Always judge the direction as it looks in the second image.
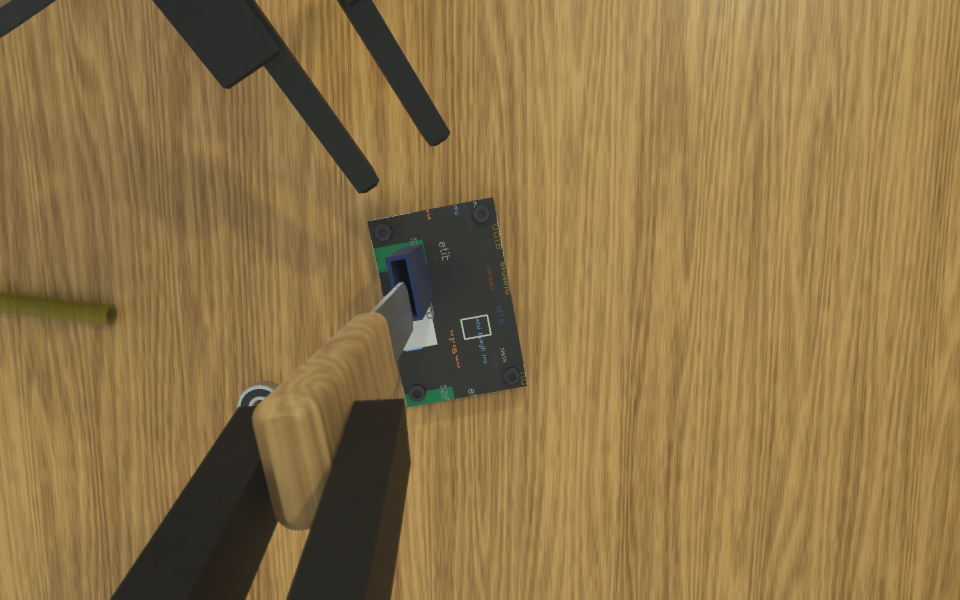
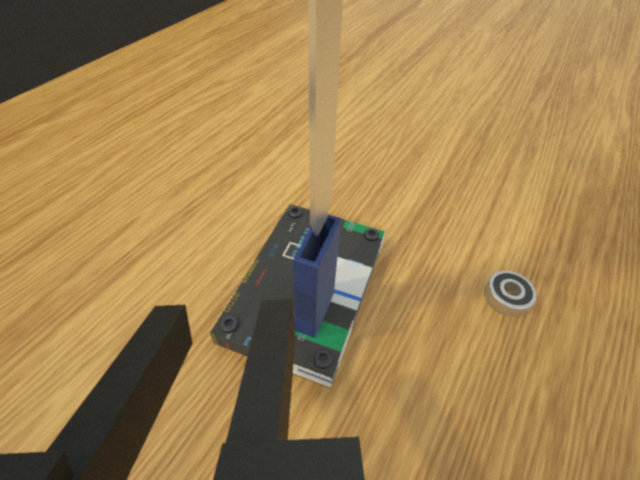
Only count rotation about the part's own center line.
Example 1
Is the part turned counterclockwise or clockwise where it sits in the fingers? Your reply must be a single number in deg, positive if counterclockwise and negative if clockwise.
7.2
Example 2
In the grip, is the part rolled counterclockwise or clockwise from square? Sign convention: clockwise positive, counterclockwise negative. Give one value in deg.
-7.2
